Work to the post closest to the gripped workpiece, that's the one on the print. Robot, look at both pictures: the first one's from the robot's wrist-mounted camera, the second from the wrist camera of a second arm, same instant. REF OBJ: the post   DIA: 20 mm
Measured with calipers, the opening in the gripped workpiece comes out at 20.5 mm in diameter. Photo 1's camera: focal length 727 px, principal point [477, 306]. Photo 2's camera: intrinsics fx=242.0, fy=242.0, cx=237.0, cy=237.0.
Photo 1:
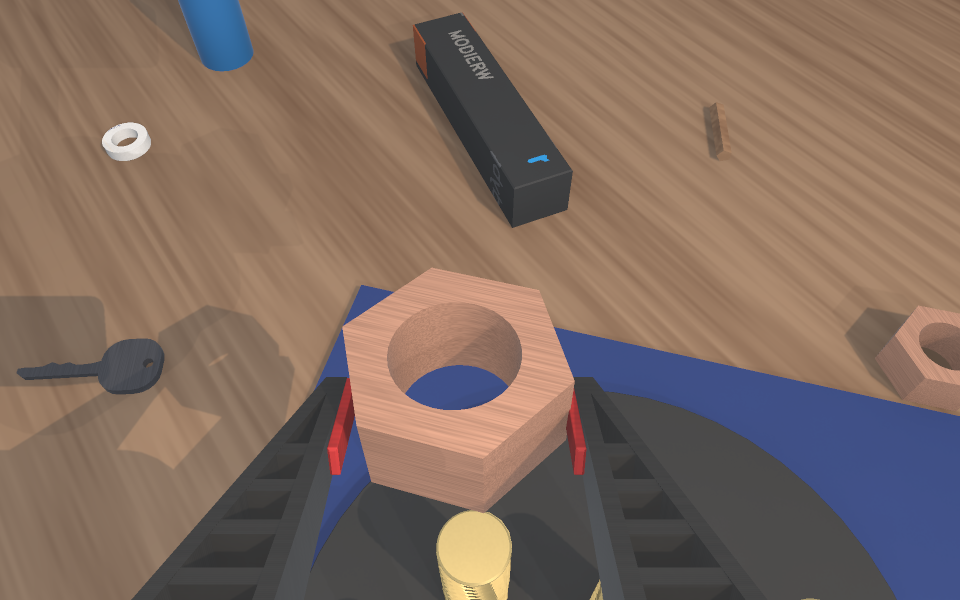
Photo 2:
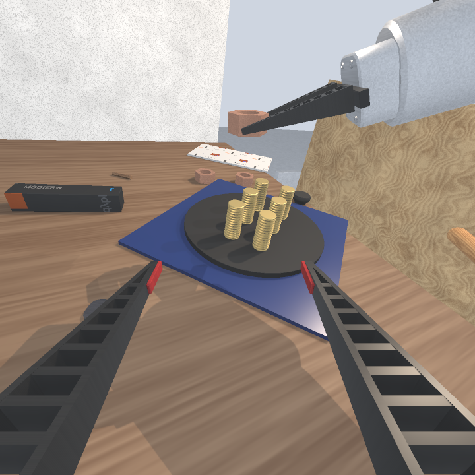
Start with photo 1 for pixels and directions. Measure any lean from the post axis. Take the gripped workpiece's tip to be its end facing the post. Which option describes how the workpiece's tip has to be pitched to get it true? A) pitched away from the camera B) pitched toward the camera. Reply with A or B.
A
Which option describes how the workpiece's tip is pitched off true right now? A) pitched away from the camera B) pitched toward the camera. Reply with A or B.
B
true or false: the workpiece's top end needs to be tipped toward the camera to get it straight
true
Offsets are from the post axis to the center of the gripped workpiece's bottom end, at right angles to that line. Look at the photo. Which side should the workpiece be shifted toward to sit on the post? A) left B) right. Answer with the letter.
B
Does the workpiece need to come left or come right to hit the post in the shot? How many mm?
Right, 2 mm
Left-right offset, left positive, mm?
2 mm
